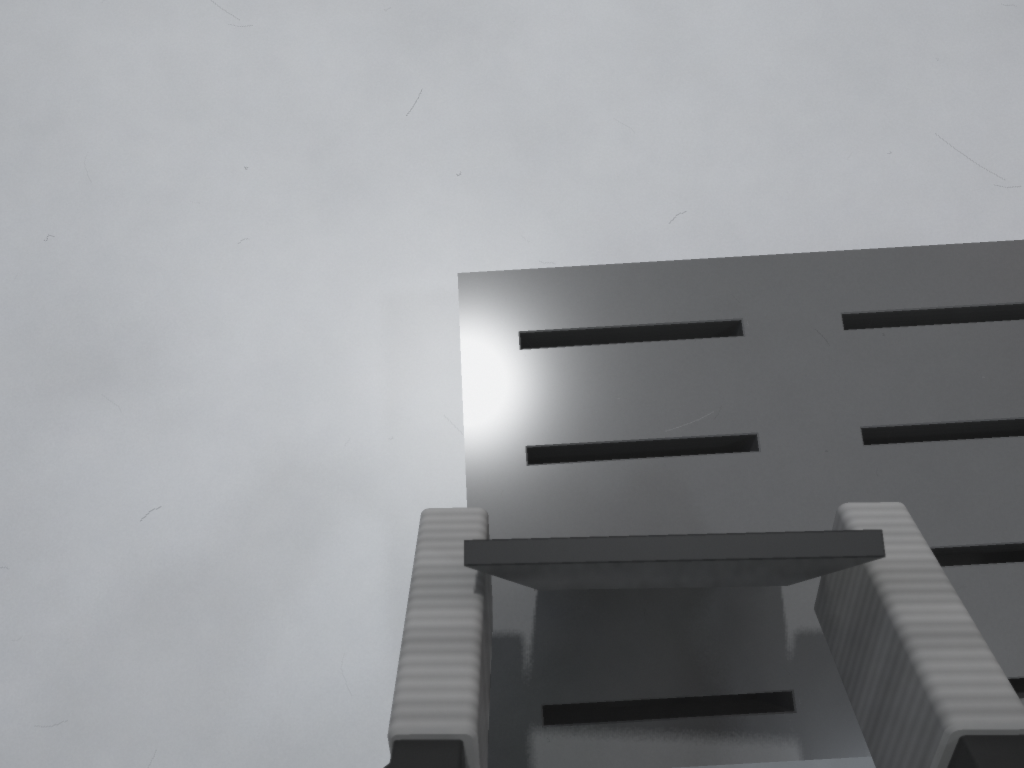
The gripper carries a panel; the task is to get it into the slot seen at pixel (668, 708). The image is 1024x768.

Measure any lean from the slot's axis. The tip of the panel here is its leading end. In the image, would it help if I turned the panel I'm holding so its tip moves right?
No
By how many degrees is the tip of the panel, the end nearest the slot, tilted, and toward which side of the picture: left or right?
8° to the right
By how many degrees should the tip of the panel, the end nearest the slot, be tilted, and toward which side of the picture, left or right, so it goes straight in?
8° to the left
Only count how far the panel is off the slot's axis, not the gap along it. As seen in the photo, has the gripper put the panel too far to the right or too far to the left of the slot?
It has put it too far to the left.
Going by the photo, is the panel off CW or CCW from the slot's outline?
It's off 3° CW.
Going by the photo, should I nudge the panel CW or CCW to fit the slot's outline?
Nudge it 3° CCW.
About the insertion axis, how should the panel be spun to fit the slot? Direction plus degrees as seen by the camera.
CCW 3°
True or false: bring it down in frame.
True
